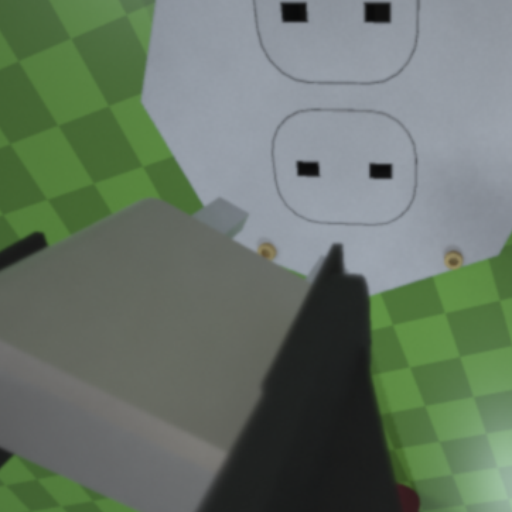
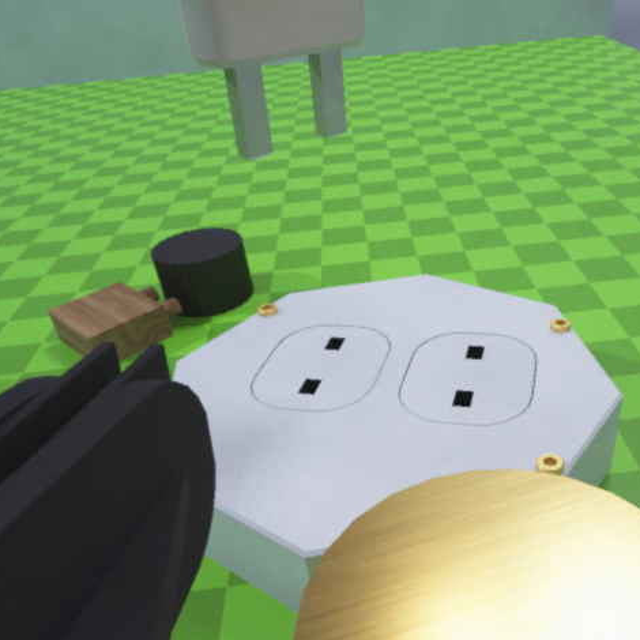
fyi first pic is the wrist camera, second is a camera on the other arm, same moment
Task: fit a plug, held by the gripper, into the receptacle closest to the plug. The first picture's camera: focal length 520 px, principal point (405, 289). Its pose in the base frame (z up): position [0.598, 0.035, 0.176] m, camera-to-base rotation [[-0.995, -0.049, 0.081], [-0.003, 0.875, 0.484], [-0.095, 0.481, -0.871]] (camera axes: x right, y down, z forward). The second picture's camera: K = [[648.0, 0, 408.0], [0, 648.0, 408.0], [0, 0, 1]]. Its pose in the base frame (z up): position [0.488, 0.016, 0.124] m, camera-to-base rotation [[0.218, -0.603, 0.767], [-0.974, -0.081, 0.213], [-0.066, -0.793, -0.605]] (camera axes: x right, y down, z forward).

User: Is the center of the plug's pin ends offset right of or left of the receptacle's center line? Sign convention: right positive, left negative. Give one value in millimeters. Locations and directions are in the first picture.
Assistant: 0

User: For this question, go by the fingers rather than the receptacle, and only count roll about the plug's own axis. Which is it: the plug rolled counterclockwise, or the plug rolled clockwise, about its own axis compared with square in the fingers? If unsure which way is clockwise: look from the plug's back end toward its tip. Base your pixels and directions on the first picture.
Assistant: clockwise

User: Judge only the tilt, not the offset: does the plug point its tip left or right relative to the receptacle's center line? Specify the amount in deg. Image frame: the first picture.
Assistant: 1.1° right

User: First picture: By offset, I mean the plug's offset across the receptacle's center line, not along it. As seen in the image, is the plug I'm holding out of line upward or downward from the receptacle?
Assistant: upward

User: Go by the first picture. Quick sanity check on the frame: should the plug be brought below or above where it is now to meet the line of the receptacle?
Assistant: Below

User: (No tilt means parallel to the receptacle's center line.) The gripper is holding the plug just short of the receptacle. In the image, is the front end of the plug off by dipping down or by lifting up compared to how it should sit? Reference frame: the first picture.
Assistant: down

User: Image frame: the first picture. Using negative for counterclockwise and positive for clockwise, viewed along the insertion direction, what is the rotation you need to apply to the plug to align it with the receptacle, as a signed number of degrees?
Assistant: -29.8°
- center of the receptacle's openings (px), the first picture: (344, 170)
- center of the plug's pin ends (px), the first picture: (282, 241)
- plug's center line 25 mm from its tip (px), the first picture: (230, 300)
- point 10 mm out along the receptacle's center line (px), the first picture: (337, 180)
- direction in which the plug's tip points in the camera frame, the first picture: [0.11, -0.45, 0.89]
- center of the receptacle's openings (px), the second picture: (323, 364)
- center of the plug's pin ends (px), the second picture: (295, 145)
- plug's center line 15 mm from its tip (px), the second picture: (286, 71)
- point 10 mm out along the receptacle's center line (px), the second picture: (317, 333)
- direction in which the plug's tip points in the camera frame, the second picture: [0.02, 0.80, 0.60]
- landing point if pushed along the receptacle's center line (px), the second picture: (331, 364)
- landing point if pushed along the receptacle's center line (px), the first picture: (343, 161)
